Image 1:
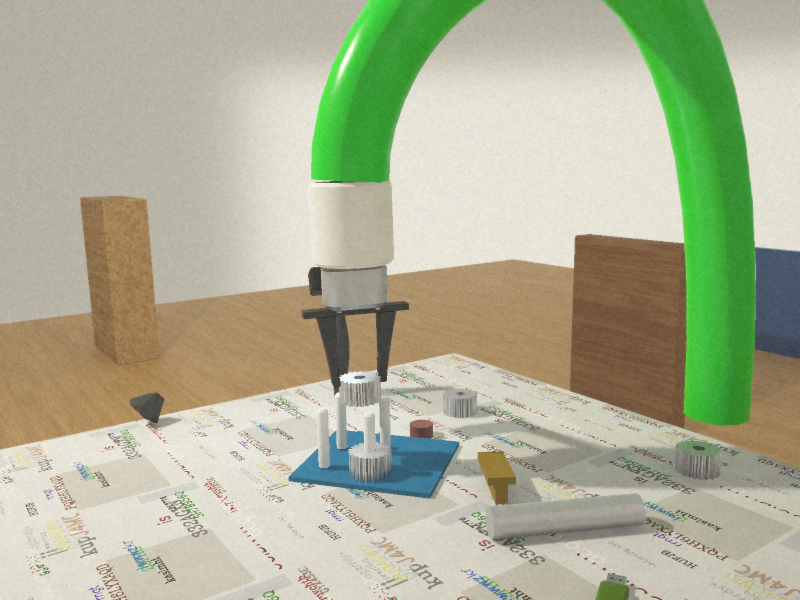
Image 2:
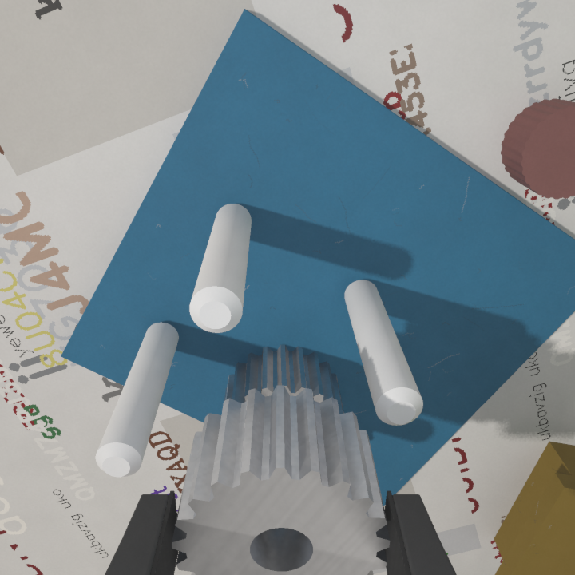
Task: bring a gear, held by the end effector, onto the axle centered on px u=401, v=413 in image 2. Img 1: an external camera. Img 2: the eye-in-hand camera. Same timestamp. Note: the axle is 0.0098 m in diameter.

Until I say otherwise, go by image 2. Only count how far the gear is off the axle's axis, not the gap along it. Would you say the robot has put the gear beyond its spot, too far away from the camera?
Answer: Yes
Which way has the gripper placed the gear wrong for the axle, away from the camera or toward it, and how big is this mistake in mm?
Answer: Away from the camera, 5.0 mm.
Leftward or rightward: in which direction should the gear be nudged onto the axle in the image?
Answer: Rightward
